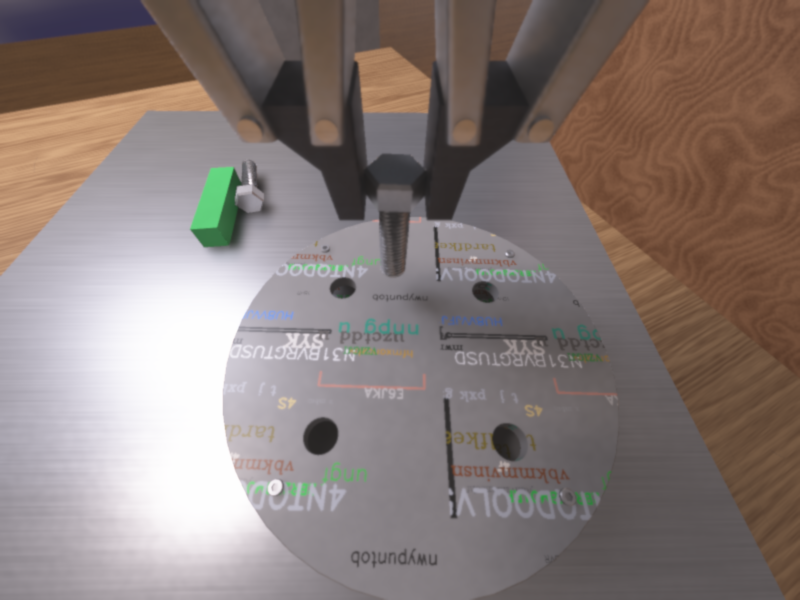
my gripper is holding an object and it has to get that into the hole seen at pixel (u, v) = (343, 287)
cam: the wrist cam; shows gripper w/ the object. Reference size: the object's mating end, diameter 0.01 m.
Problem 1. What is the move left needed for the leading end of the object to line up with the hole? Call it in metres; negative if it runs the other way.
0.0211

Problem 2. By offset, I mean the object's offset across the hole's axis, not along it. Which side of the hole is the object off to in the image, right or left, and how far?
Right, 21.1 mm

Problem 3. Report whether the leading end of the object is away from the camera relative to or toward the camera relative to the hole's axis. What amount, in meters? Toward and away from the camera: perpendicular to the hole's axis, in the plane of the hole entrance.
0.0040 m toward

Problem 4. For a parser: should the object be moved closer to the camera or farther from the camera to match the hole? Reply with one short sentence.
It should be moved farther from the camera.

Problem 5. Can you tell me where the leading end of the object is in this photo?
[392, 268]

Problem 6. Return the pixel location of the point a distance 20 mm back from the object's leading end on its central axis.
[394, 230]

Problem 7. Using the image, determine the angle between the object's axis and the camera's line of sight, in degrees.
38.9

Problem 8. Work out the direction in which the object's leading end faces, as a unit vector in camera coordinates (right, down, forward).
[-0.03, 0.53, 0.85]

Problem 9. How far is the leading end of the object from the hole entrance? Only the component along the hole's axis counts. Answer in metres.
0.0145 m

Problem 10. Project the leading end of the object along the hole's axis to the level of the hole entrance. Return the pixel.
[392, 289]
